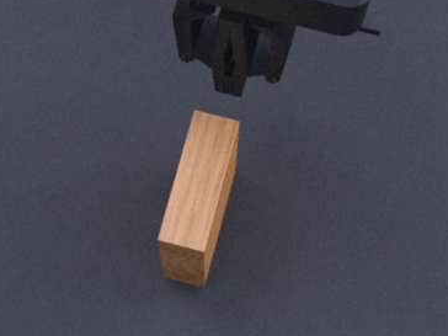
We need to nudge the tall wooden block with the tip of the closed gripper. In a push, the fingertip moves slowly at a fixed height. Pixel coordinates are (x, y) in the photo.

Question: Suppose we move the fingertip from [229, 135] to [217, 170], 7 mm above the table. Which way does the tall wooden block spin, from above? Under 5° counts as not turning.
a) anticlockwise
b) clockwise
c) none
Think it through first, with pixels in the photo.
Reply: In the photo, it goes mostly down.
The center of mass is at [199, 202]. Projected to the push's height, it's at [199, 220].
The push's line passes through the center of mass.
Pushing down, through the center of mass, slides it with almost no turn.
Answer: c
